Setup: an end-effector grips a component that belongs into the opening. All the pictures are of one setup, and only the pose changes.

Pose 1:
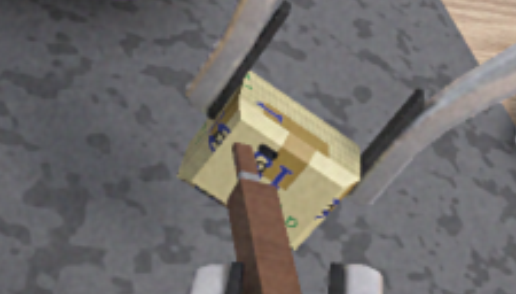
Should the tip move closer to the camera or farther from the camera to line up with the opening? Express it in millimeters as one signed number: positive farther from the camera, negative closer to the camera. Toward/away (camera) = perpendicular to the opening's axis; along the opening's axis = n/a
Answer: 5

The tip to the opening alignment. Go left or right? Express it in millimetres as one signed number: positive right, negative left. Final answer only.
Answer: 5

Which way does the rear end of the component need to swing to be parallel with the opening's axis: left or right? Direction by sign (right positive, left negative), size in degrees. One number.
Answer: -16
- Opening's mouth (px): [267, 152]
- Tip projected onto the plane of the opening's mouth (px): [246, 126]
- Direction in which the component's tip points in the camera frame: [-0.22, -0.67, 0.71]

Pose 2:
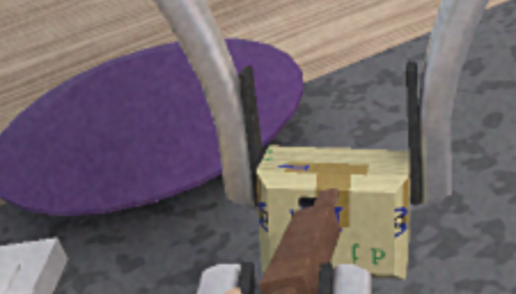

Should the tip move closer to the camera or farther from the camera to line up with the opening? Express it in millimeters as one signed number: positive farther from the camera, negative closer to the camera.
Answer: 3

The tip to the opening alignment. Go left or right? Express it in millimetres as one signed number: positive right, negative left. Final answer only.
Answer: -3

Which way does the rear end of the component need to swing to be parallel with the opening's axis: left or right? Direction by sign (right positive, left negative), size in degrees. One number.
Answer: 3
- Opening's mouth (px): [309, 202]
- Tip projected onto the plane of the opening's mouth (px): [329, 192]
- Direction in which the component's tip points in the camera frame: [0.15, -0.39, 0.91]

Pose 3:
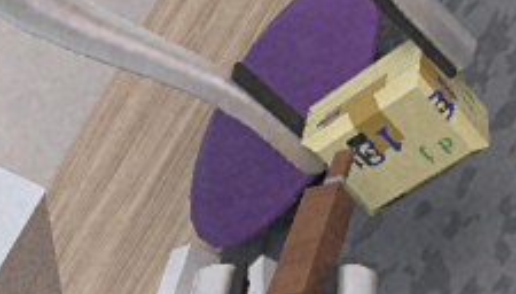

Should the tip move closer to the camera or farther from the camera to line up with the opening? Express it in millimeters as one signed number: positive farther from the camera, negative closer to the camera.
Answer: 2

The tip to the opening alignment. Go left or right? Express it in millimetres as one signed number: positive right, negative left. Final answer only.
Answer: 2

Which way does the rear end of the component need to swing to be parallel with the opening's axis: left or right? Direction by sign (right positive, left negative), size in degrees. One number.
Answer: 6
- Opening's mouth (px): [357, 140]
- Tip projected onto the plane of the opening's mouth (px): [348, 131]
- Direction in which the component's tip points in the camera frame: [0.21, -0.64, 0.74]

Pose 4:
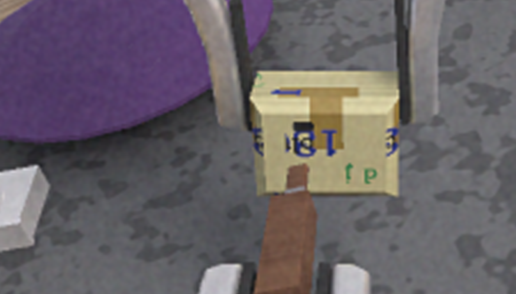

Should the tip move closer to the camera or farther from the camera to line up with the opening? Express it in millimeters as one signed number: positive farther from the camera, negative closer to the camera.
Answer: -3

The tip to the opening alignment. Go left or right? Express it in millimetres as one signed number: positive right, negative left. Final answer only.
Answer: -1

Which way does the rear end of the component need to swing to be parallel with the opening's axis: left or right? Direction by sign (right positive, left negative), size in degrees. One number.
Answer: -1
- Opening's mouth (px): [303, 126]
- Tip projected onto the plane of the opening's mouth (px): [303, 140]
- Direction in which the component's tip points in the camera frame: [0.02, -0.54, 0.84]

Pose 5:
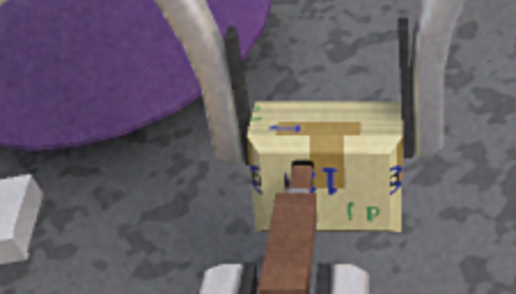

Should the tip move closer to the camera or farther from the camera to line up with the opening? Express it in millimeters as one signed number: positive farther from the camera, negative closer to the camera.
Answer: 0

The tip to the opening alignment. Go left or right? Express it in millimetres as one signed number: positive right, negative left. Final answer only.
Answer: 0

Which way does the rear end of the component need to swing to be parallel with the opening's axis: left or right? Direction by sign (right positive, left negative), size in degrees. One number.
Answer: 0
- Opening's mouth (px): [302, 165]
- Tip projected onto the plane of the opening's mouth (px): [302, 165]
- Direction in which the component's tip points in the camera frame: [0.03, -0.54, 0.84]

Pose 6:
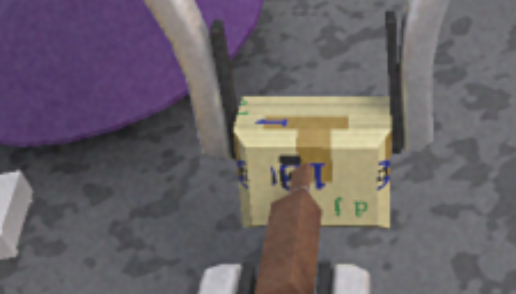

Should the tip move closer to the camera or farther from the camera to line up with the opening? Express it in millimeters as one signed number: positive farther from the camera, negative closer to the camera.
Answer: -1

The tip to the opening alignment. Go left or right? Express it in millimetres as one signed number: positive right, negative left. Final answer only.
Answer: -3

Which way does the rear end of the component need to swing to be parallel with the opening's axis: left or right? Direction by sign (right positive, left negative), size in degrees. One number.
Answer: 0
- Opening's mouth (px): [289, 159]
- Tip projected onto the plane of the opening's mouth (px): [302, 168]
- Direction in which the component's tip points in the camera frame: [0.03, -0.54, 0.84]

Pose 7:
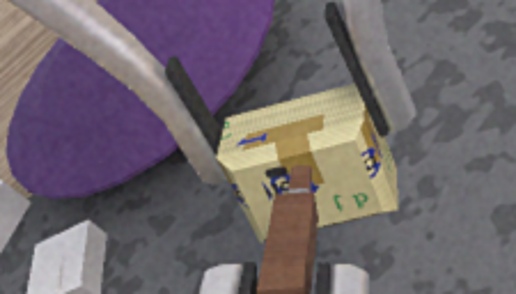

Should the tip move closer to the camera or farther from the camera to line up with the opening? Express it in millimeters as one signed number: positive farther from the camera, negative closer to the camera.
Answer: 2

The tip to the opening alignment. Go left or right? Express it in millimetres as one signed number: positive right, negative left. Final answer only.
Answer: -5

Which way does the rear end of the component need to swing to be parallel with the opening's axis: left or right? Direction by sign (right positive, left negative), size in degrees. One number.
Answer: 1
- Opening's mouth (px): [276, 172]
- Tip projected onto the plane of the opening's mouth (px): [302, 168]
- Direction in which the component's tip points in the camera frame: [0.03, -0.54, 0.84]

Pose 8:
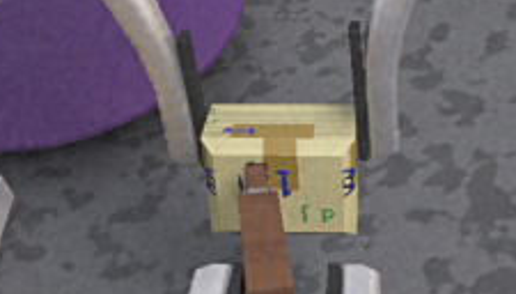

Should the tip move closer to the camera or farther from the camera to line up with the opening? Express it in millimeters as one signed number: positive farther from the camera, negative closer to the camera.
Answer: 1

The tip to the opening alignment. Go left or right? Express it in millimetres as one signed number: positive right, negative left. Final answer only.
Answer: 0

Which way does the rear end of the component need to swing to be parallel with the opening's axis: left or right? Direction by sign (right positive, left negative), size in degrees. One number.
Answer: -11
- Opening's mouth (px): [256, 167]
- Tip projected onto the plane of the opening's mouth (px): [255, 162]
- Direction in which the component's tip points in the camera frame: [-0.16, -0.54, 0.82]
